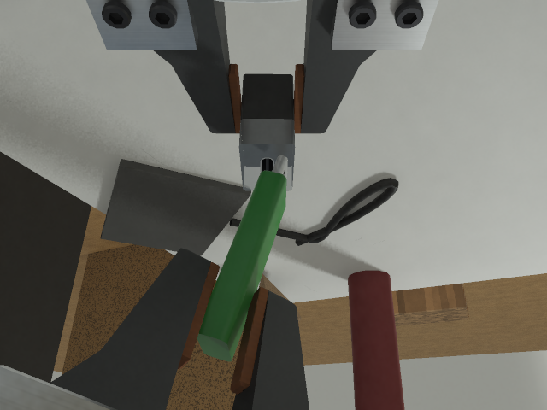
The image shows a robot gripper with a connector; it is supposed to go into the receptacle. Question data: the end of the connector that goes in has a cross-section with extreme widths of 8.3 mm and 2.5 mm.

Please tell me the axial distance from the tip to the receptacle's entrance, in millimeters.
3 mm

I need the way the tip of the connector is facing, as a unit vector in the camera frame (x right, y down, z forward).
[0.28, -0.79, 0.54]

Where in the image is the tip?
[282, 166]

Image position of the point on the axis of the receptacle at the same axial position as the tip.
[267, 179]

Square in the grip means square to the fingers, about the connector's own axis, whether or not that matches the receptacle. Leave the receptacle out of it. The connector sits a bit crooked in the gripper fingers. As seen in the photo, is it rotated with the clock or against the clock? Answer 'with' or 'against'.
against

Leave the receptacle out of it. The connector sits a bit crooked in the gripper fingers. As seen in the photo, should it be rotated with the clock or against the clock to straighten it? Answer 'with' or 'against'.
with

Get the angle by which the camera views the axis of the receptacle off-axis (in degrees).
52°

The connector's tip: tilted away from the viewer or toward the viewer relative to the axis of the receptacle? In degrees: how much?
away, 1°

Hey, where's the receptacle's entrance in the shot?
[267, 169]

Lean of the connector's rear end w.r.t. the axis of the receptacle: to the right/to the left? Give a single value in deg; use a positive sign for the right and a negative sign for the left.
-16

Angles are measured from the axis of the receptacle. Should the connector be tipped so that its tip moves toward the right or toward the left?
Its tip should move toward the left.

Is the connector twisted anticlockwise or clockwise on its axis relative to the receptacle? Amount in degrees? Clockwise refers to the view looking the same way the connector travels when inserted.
0°

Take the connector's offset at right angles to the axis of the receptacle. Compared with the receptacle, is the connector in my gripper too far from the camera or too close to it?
It's too close to the camera.

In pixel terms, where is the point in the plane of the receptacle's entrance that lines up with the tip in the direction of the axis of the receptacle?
[282, 155]
